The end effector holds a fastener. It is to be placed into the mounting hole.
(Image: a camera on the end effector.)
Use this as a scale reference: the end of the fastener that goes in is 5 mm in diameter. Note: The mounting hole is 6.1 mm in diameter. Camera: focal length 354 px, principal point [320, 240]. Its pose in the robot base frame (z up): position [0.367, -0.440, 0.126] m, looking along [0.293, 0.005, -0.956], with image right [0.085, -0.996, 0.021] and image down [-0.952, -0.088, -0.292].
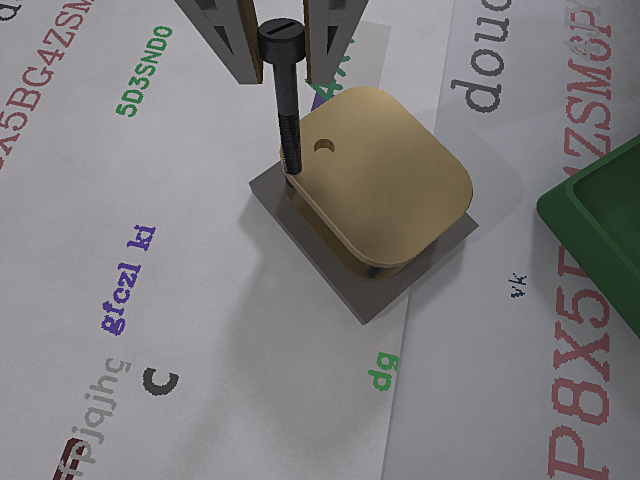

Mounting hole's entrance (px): [324, 147]
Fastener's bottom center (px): [293, 169]
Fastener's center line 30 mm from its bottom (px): [283, 59]
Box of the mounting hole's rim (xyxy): [313, 138, 334, 157]
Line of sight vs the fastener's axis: 46.9°
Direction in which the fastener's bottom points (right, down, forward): [0.00, 0.58, 0.81]
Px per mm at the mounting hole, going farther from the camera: 3.0
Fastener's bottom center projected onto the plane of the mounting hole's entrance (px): [293, 176]

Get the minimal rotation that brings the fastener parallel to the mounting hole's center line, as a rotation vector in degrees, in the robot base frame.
[3, -18, 0]

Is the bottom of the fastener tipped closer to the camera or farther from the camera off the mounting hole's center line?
Closer

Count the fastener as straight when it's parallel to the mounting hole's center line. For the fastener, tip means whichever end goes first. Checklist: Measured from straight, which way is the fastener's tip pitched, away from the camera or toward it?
The tip is pitched 18.5° toward the camera.

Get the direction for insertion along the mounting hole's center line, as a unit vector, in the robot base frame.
[0.00, 0.00, -1.00]

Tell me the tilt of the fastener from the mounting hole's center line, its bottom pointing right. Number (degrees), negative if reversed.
0.7

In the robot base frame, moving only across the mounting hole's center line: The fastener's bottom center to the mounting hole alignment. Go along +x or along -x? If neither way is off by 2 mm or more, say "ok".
+x

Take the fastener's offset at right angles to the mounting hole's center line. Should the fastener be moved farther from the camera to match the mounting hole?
Yes

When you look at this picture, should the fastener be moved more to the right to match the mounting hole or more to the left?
right

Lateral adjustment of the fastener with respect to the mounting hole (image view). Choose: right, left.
Right

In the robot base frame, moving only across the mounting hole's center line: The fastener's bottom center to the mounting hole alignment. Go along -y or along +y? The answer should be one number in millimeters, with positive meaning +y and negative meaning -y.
-7.8
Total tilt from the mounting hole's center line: 18.5°
